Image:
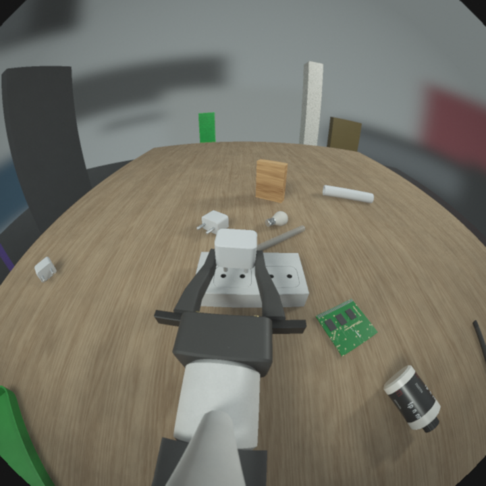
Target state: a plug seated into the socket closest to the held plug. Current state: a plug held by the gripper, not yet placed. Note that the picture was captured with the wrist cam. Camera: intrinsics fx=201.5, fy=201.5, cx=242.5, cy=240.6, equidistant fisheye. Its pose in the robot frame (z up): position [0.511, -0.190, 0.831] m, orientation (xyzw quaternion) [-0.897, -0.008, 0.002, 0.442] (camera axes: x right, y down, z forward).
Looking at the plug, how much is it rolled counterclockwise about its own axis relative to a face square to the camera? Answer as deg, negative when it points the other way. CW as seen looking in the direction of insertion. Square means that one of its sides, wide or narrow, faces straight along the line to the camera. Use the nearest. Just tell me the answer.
-4
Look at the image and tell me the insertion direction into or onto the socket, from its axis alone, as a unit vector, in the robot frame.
[0.00, 0.00, -1.00]
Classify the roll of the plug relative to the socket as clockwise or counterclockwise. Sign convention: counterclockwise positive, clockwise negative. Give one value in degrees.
-2
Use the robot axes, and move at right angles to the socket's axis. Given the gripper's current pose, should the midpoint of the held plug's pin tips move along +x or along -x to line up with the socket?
-x
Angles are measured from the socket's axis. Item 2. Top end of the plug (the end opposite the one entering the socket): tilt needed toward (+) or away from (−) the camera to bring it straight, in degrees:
-3°
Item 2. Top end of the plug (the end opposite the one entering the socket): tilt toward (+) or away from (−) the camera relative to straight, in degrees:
3°
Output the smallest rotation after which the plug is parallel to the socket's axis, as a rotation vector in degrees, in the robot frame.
[-3, -2, 0]
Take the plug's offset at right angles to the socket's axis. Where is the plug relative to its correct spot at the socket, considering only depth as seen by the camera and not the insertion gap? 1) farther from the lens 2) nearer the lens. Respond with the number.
2
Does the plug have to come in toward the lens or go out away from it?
out
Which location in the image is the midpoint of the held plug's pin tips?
(235, 271)
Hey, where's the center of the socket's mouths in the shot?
(232, 276)
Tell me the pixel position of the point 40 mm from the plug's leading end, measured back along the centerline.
(236, 238)
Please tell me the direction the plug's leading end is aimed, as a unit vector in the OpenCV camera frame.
[-0.03, 0.76, 0.65]
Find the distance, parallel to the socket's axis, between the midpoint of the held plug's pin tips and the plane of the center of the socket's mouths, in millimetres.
13.4 mm
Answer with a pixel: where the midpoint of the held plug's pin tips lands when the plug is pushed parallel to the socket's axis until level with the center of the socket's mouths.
(236, 280)
